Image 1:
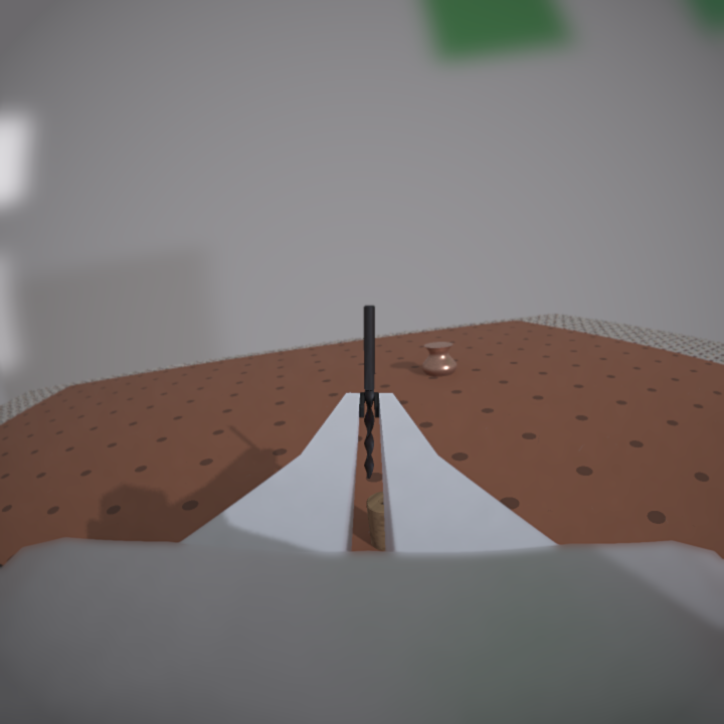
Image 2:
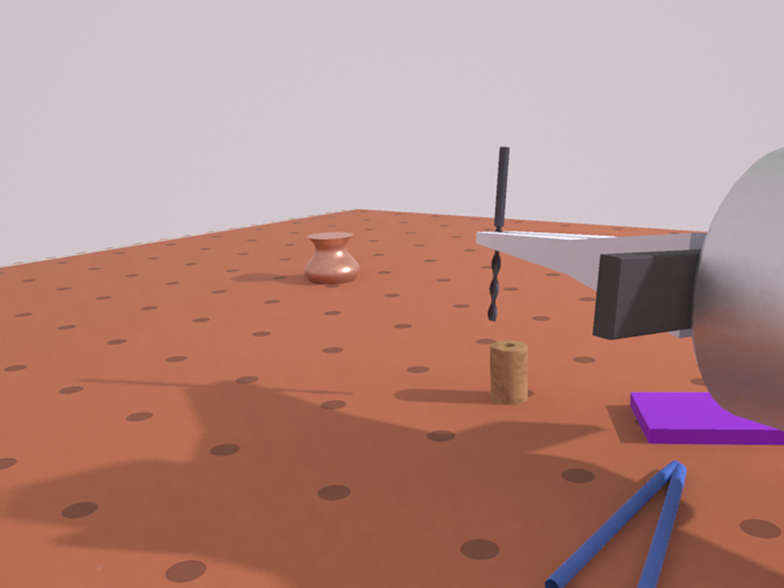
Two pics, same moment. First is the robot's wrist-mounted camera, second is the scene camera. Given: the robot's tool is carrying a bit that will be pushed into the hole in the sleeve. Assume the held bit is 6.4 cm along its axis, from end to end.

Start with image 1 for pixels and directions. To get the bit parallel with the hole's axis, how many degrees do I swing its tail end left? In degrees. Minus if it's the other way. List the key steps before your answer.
Bottom at (368, 476)
50 mm back along its center line: (369, 348)
If it were straight, that would be at (355, 348)
The difference has a component of 14.2 px right
At about 2.97 px/mm, that's 14.2 / 2.97 = 4.8 mm
Its tail end leans asin(4.8 / 50) = 6° that way, so its bottom points left
=> +6

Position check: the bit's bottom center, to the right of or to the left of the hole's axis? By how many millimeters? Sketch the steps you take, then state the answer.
Bottom at (368, 476), hole at (384, 500)
Gap along the axis ≈ 9.9 mm
Pushed straight in, it lands at (371, 496)
Its miss has a component of 12.7 px left
Scale that way ≈ 2.55 px/mm
Offset = 12.7 / 2.55 = 5.0 mm
=> Left, 5.0 mm

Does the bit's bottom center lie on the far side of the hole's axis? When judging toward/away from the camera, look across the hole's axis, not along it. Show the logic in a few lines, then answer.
Image 1: bottom at (368, 476), hole at (384, 500)
Image 2: bottom at (491, 320), hole at (508, 345)
Let g be the gap along the axis, d the offset away from image 1's camera, and s the offset to the right in image 1
s ≈ -5.0 mm
In image 1 it looks 10.2 mm out along the axis: 0.8 g + 0.59 d + 0.01 s = 10.2
In image 2 it looks -6.2 mm across the axis (right is positive): -0.71 d + 0.7 s = -6.2
Solving: g = 10.0 mm, d = 3.8 mm
=> Yes

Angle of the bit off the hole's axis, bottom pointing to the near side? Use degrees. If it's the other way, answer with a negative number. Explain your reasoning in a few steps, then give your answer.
If it were straight, the bit would be seen about 58° from end-on
It's seen about 57° from end-on
Its tail end leans 58 - 57 = 1° to the near side, so its bottom points to the far side
=> -1

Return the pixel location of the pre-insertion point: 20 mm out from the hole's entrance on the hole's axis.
(380, 457)

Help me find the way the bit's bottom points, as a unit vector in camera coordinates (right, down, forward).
[0.00, 0.97, 0.24]

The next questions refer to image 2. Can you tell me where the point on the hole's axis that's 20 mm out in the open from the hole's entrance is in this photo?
(508, 293)

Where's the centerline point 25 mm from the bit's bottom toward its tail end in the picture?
(496, 254)

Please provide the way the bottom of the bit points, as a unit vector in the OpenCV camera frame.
[-0.05, 0.98, 0.18]

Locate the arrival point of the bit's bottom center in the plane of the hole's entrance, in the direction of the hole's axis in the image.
(492, 345)

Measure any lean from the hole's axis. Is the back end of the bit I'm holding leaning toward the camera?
No.

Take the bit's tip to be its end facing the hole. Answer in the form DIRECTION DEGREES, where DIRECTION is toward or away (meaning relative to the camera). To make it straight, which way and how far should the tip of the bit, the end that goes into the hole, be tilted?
away 3
